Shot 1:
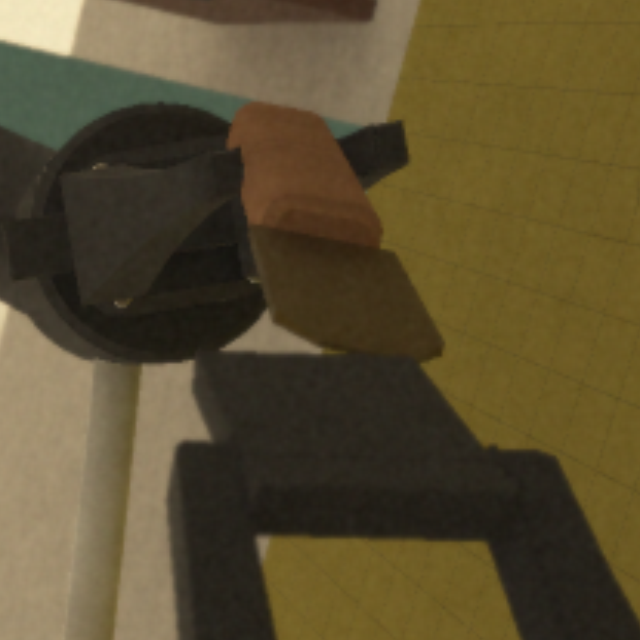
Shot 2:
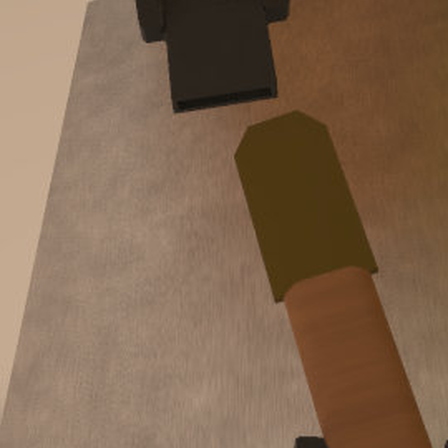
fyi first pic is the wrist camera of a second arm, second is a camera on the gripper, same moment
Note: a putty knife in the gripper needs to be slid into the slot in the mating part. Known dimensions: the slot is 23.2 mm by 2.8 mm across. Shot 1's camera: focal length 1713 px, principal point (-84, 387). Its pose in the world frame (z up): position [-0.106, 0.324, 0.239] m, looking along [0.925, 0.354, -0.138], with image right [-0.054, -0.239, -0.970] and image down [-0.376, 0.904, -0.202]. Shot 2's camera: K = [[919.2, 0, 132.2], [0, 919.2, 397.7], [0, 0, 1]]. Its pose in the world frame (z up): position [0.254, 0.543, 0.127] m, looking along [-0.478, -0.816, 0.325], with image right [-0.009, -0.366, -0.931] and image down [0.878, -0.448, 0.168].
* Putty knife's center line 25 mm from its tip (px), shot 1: (341, 293)

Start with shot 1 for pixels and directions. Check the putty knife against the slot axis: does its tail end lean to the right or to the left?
Right

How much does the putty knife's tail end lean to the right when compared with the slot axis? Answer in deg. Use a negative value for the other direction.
+6

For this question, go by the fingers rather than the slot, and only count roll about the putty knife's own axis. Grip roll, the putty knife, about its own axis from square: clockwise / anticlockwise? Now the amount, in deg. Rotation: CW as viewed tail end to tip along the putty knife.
19° anticlockwise
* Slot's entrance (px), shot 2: (224, 98)

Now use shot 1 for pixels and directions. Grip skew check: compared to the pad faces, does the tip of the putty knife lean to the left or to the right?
Left
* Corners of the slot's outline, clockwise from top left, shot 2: (177, 101), (271, 86), (272, 95), (178, 110)
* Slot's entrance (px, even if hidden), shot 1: (301, 373)
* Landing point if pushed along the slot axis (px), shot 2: (267, 88)

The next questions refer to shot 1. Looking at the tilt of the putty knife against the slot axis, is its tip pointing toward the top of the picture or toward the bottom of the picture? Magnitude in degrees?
0°
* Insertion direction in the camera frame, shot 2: [-0.04, -0.87, 0.50]
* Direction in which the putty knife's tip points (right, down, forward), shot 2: [-0.15, -0.85, 0.51]
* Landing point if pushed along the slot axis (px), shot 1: (388, 384)
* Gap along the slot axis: 10.6 mm
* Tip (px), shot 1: (367, 353)
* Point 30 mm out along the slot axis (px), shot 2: (236, 190)
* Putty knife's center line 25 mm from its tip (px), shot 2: (297, 196)

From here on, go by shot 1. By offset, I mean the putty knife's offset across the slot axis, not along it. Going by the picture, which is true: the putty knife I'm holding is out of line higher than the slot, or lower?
lower

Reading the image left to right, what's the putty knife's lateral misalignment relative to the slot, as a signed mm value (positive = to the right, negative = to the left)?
+10.5 mm

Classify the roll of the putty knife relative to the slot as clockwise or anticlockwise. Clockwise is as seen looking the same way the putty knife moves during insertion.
Anticlockwise

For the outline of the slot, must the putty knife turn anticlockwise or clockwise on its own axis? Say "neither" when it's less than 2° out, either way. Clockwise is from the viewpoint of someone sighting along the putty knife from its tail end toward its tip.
Clockwise
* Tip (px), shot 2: (272, 119)
